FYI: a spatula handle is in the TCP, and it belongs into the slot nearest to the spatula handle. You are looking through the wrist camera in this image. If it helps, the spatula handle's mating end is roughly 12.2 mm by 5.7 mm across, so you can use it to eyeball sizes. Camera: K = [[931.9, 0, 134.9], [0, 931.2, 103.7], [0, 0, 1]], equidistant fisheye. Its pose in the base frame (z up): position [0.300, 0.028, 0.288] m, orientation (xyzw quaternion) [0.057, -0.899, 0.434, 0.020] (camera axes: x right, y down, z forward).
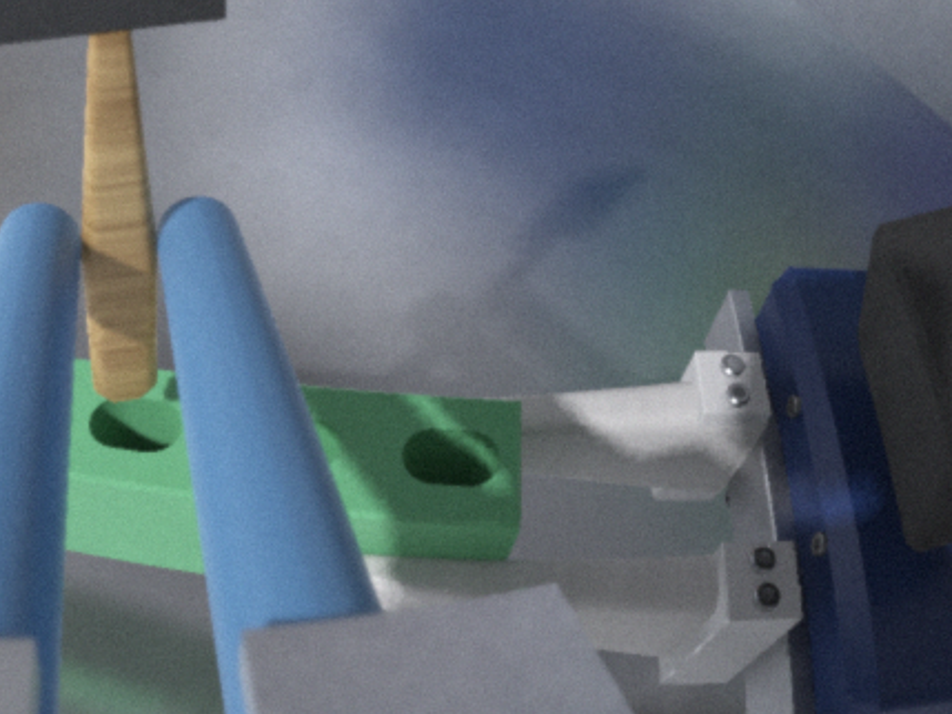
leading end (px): (125, 393)
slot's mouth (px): (135, 423)
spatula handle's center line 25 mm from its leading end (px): (122, 313)
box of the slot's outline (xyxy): [88, 396, 182, 452]
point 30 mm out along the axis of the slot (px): (112, 333)
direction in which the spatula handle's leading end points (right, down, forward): [0.02, 0.78, 0.63]
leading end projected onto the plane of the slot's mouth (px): (136, 435)

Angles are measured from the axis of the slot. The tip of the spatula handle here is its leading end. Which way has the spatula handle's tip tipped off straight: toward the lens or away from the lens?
Away from the lens, by 3°.

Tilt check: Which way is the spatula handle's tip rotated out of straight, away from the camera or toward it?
The tip is rotated 3° away from the camera.

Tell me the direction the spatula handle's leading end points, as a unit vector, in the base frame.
[-0.10, -0.01, -0.99]

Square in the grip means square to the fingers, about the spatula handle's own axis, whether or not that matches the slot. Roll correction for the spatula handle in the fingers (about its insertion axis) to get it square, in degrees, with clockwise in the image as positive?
7°

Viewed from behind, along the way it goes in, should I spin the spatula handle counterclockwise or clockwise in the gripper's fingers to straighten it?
clockwise

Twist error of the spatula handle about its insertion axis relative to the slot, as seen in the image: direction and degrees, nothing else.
counterclockwise 25°

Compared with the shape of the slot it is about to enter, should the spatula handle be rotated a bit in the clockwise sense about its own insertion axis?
Yes

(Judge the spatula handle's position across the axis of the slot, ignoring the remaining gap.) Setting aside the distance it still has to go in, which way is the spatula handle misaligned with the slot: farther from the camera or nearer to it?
Nearer

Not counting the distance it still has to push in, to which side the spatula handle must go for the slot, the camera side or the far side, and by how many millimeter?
To the far side, 3 mm.

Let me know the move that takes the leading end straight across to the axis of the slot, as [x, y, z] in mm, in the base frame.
[0.5, -3.0, -0.2]

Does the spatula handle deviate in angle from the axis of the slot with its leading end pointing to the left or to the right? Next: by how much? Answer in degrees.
6 degrees left
